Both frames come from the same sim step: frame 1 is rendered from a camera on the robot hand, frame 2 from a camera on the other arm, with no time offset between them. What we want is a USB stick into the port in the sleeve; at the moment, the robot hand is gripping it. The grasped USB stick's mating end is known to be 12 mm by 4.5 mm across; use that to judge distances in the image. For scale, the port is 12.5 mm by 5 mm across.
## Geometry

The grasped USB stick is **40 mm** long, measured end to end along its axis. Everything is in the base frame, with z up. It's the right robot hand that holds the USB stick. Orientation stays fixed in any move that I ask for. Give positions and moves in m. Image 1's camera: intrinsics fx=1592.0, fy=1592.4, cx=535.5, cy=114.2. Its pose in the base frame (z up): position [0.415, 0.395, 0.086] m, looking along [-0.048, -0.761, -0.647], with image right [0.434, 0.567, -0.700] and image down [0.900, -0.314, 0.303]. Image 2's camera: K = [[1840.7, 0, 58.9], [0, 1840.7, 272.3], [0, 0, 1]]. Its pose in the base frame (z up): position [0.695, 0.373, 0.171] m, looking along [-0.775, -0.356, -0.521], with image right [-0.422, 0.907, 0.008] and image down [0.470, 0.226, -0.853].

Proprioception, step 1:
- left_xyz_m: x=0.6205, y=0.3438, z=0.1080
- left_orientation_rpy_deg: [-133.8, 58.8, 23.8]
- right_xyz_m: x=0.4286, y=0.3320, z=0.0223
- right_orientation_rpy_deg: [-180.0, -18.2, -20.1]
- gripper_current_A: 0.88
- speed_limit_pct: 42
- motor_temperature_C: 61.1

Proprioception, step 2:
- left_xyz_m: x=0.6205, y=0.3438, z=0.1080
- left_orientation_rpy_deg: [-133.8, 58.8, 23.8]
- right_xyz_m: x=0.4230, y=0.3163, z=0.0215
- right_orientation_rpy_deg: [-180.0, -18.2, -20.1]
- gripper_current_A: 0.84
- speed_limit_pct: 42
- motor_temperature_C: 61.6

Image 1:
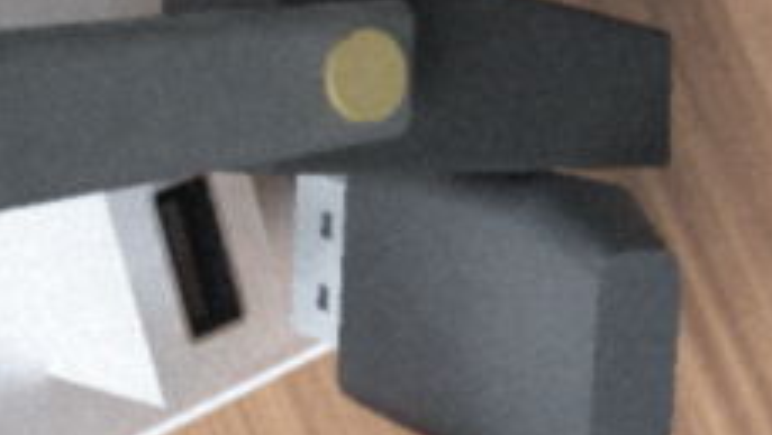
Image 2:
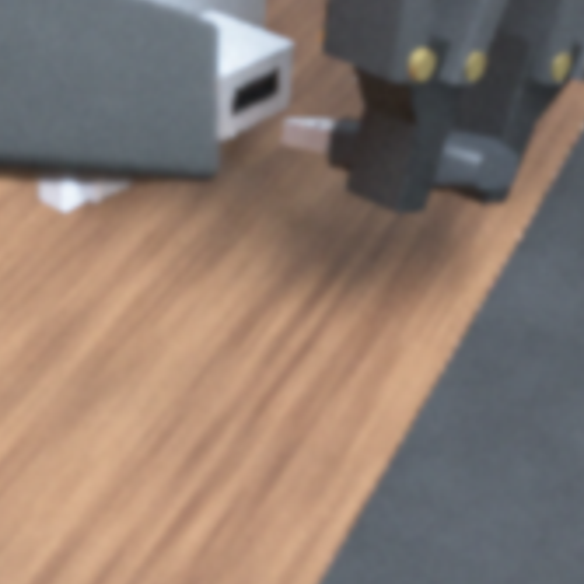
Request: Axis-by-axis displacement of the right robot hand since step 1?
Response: x=-0.0056, y=-0.0157, z=-0.0008
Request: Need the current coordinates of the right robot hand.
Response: x=0.4230, y=0.3163, z=0.0215
